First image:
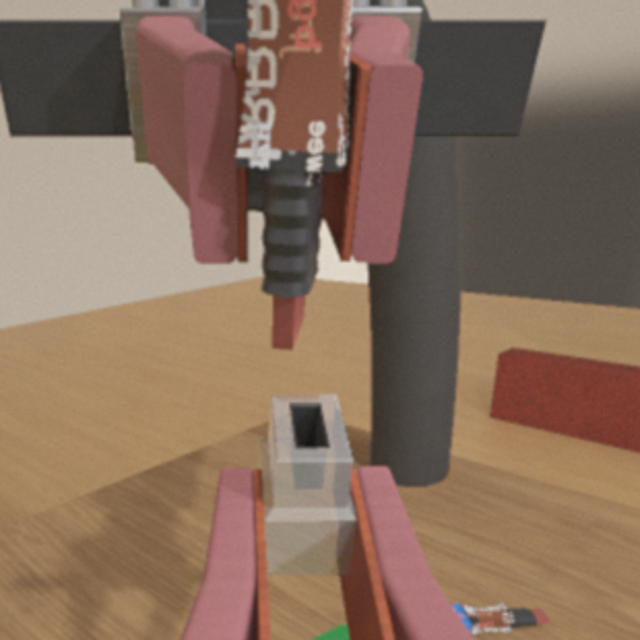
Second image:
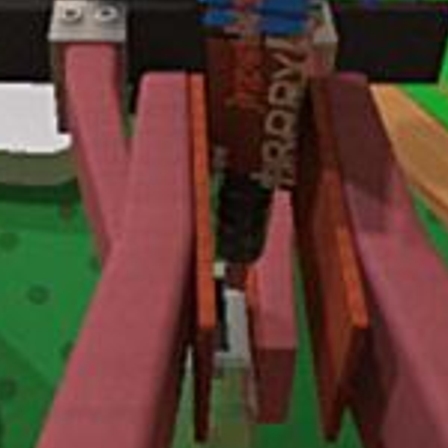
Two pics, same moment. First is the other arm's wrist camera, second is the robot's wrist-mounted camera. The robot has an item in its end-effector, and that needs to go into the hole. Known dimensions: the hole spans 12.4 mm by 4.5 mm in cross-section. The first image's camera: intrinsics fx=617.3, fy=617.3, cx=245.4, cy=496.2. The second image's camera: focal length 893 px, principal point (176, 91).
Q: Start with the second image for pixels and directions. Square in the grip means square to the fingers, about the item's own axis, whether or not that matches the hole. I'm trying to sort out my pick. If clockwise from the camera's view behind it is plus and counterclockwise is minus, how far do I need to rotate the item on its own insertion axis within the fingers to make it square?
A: -13.5°

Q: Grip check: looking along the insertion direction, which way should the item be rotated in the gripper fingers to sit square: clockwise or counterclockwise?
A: Counterclockwise

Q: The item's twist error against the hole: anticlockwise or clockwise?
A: The twist error is clockwise.

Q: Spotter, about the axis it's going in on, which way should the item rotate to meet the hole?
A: Counterclockwise

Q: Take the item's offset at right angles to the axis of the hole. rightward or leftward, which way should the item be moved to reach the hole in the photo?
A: leftward

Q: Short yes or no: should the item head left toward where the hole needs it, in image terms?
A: Yes

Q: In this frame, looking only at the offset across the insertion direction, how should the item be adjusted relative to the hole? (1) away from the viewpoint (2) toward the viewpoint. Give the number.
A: 1

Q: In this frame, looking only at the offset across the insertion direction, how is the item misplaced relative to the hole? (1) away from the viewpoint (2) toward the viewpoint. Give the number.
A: 2
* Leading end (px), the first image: (288, 334)
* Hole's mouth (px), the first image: (308, 424)
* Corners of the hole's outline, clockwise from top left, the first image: (291, 404), (318, 404), (327, 446), (297, 446)
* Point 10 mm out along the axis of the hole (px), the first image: (312, 367)
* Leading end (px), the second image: (240, 259)
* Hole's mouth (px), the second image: (209, 312)
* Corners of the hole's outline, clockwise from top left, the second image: (193, 279), (222, 279), (226, 349), (195, 349)
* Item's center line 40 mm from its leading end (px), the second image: (263, 31)
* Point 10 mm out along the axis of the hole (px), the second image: (212, 272)
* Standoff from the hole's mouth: 14.6 mm
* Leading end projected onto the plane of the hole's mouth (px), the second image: (234, 320)
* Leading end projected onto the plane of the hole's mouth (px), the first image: (284, 419)
